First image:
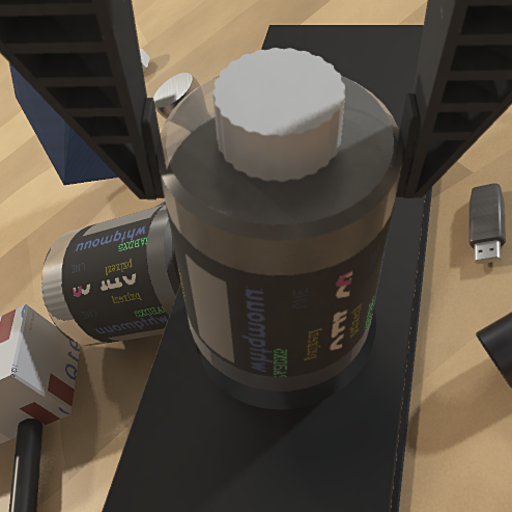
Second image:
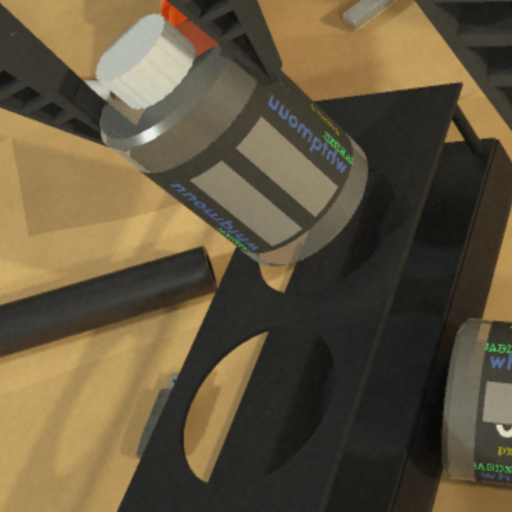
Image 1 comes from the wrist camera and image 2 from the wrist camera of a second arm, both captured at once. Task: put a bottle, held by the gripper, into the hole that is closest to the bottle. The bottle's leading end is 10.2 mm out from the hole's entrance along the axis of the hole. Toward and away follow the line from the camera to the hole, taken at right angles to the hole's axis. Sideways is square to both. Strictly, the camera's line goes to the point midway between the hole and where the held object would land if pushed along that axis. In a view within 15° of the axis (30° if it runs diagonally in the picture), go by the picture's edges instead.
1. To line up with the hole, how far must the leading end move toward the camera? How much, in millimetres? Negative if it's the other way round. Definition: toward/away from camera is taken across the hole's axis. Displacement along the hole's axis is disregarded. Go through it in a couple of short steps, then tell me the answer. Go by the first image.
The first image: leading end at (278, 309), hole at (283, 321)
The second image: leading end at (309, 204), hole at (324, 227)
Let g be the gap along the axis, d the offset away from the first image's camera, and s the offset to the right in the first image
s ≈ -0.4 mm
In the first image it looks 3.6 mm out along the axis: 0.51 g + 0.86 d = 3.6
In the second image it looks 8.8 mm out along the axis: 0.77 g - 0.58 d + 0.26 s = 8.8
Solving: g = 10.2 mm, d = -1.8 mm
Final answer: -1.8
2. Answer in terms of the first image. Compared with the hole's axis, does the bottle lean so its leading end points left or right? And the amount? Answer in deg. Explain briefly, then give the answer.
Leading end at (278, 309)
50 mm back along its center line: (278, 188)
If it were straight, that would be at (246, 191)
The difference has a component of 31.9 px right
At about 4.6 px/mm, that's 31.9 / 4.6 = 6.9 mm
Its tail end leans asin(6.9 / 50) = 8° that way, so its leading end points left
Final answer: 8 degrees left
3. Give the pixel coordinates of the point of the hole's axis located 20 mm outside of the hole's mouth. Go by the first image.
(273, 283)
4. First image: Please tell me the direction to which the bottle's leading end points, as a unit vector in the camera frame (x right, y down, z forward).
[0.05, 0.64, 0.76]
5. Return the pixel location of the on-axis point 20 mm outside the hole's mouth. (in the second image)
(293, 190)
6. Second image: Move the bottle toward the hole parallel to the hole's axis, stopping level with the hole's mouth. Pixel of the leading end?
(325, 222)
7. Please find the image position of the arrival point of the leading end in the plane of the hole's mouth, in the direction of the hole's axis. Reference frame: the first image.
(283, 327)
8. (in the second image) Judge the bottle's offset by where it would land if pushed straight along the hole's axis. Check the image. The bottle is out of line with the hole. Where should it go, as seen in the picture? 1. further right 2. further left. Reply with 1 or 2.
2
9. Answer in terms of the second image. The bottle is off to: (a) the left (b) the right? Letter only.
b
